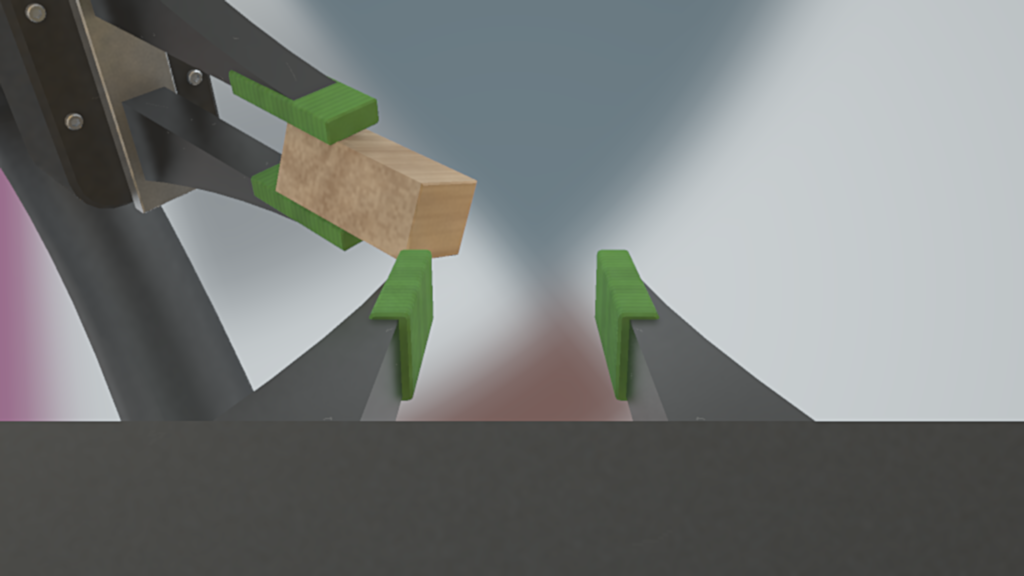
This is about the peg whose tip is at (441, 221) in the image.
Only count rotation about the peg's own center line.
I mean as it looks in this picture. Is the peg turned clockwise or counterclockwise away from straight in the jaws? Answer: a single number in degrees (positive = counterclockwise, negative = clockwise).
-23.1
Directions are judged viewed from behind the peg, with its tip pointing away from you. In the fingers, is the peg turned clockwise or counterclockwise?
counterclockwise
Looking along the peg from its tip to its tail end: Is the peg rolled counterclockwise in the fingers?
no
